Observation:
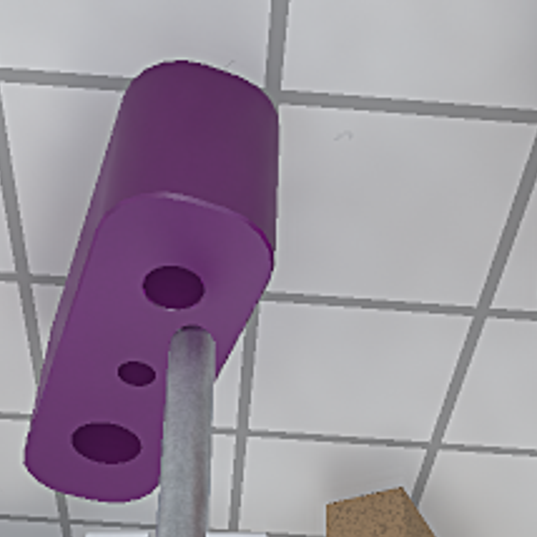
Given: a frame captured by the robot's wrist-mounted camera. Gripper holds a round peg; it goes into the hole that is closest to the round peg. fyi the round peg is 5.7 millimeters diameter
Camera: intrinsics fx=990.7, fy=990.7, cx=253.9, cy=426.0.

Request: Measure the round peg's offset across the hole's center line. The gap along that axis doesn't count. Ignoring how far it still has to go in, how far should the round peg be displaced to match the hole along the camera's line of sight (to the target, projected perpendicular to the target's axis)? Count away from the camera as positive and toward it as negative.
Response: -2.7 mm
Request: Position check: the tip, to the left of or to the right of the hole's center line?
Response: Right
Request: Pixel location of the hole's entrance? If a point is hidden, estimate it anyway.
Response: (173, 289)
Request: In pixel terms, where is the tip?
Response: (192, 331)
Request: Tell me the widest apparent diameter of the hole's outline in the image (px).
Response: 61 px
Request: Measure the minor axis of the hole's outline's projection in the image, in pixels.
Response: 43 px
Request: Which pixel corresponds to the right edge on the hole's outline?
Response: (203, 292)
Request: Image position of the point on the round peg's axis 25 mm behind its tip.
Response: (184, 498)
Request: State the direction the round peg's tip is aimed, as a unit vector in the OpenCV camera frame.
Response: [0.00, -0.79, 0.61]
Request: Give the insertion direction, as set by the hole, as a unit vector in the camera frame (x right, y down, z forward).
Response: [0.04, -0.80, 0.60]
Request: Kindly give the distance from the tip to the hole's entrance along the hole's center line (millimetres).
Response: 4.2 mm
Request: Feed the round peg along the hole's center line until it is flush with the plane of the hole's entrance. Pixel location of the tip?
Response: (195, 306)
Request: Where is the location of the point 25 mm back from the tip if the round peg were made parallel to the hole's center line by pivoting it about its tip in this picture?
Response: (175, 498)
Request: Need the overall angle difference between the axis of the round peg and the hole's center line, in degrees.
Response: 2°
